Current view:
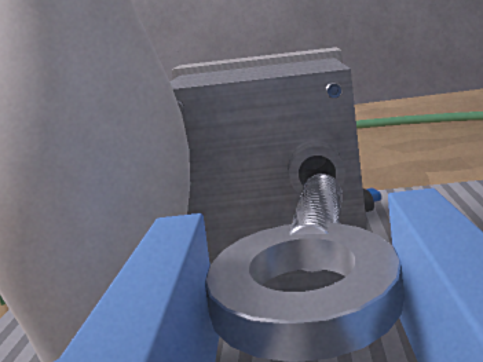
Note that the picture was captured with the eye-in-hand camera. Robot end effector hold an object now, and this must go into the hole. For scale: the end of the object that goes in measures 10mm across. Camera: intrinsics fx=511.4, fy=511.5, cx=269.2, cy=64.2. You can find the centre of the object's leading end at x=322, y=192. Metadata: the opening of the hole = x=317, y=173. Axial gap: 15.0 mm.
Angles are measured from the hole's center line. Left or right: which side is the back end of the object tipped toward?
Left
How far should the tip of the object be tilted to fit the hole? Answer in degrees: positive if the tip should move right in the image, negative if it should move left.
-10°
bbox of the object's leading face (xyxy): [303, 173, 342, 210]
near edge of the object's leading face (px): x=317, y=174
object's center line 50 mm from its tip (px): x=296, y=311
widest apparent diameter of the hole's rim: 38 px
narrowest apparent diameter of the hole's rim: 36 px
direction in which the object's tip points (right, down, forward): [0.18, -0.12, 0.98]
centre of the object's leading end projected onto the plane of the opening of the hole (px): x=317, y=173
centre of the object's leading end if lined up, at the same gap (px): x=322, y=192
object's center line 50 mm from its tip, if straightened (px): x=354, y=305
